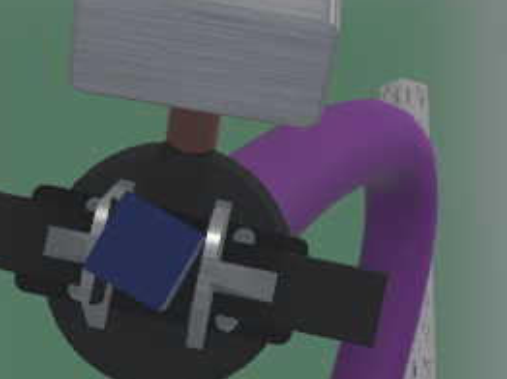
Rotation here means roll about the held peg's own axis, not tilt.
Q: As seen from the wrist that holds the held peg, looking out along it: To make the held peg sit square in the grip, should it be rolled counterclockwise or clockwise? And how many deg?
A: Clockwise, 18°

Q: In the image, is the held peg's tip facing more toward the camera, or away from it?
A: Toward

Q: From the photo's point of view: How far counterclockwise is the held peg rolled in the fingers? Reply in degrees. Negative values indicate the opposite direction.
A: -18
